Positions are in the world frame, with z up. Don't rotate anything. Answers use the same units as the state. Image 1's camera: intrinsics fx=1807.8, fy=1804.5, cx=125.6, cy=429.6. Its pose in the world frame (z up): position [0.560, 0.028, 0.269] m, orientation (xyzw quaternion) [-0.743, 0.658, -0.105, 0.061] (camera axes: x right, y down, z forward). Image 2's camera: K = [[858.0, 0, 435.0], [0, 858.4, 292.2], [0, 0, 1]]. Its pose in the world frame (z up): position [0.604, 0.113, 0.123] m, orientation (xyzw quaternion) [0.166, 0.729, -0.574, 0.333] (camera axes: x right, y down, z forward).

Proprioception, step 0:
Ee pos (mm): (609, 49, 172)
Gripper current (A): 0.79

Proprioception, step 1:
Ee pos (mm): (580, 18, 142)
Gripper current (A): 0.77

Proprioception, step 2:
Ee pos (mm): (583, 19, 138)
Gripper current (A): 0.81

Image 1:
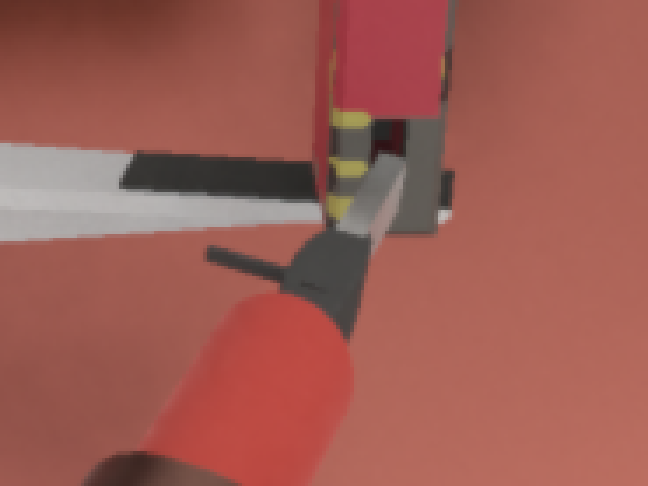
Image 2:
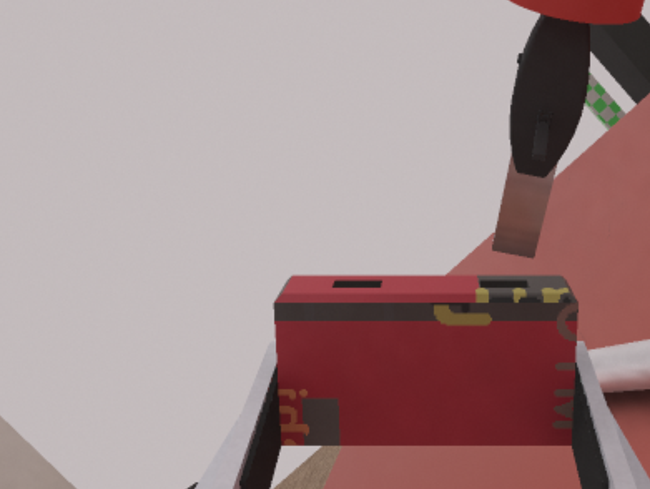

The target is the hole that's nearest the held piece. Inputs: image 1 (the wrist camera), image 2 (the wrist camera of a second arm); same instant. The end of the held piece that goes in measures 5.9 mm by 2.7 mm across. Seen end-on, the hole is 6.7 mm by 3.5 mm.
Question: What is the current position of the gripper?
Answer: (583, 19, 138)
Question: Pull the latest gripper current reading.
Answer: 0.81 A
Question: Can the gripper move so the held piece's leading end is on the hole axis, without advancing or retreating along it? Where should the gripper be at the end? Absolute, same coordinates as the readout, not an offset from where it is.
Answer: (584, 19, 139)
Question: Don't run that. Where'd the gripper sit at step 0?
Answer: (609, 49, 172)
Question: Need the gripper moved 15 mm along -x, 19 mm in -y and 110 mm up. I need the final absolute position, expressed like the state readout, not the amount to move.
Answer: (568, 0, 248)
